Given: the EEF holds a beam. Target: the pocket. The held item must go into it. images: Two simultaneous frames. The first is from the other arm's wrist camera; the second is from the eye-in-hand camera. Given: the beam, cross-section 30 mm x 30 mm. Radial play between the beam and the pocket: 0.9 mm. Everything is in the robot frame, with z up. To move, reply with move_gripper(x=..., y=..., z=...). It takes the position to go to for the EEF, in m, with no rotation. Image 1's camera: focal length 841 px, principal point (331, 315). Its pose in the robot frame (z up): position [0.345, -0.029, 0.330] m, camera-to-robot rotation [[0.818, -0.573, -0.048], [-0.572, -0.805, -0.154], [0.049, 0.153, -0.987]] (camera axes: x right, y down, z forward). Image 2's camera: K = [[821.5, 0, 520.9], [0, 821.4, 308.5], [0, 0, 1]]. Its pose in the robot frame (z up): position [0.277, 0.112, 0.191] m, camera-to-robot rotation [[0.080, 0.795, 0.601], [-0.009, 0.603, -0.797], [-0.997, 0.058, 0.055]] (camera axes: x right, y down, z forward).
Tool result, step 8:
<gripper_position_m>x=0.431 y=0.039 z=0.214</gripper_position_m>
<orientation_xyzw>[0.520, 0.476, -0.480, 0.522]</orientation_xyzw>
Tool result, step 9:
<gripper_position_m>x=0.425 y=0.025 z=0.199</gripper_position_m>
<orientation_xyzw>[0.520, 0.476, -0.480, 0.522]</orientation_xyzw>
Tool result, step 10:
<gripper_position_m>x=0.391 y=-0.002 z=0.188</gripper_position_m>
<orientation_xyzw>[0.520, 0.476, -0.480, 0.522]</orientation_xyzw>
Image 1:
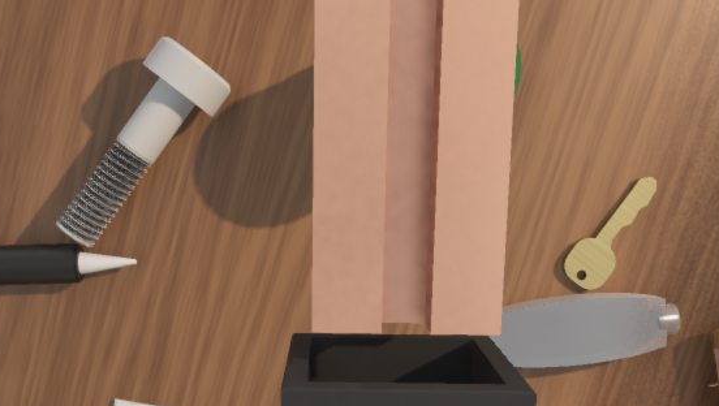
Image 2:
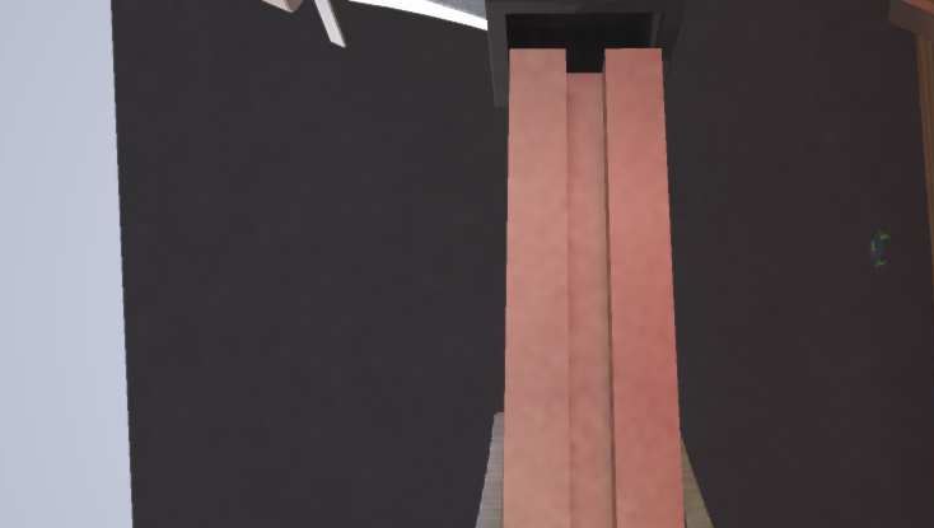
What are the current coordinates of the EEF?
x=0.391 y=-0.002 z=0.188

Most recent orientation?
[0.520, 0.476, -0.480, 0.522]

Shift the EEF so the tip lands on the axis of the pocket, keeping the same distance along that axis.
move_gripper(x=0.391, y=-0.002, z=0.188)

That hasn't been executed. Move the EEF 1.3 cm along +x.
move_gripper(x=0.404, y=-0.002, z=0.188)

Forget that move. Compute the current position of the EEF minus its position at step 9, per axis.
x=-0.034 y=-0.027 z=-0.011
